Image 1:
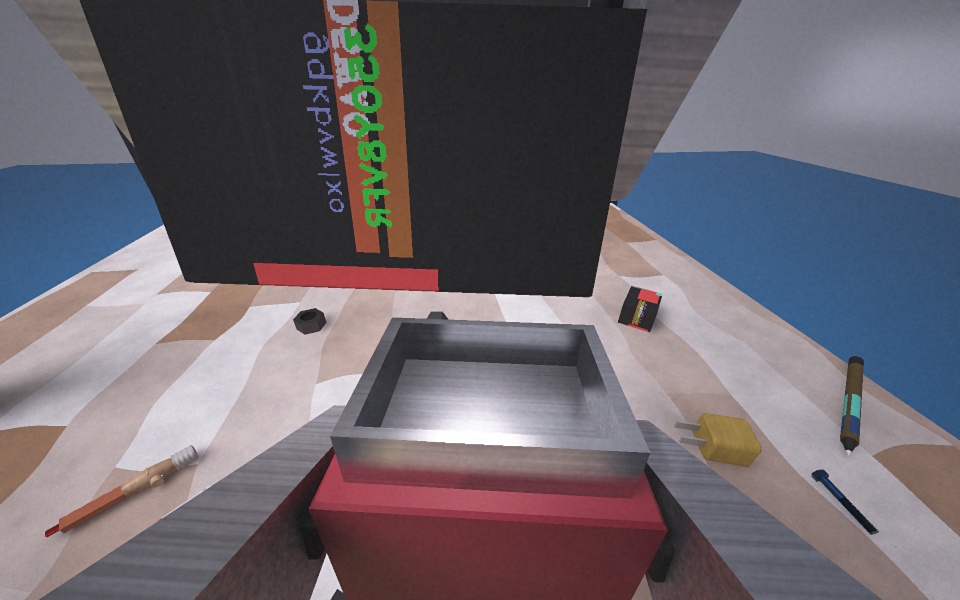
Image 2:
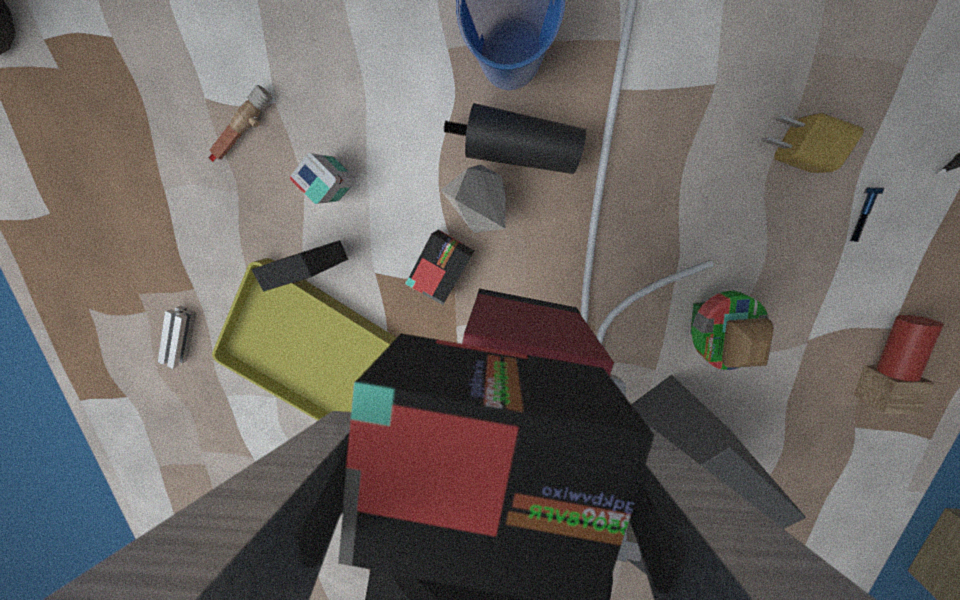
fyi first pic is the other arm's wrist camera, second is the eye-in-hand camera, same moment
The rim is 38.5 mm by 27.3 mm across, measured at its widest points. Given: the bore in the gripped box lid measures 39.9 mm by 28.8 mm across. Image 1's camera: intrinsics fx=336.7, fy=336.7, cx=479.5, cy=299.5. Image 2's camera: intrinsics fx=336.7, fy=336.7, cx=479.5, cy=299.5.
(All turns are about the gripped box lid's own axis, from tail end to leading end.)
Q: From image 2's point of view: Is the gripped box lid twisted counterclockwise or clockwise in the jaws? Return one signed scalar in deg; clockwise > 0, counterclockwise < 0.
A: 7
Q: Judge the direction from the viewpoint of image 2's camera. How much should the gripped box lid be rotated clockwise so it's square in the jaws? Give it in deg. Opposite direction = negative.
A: -7
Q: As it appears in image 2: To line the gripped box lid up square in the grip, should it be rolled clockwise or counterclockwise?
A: counterclockwise
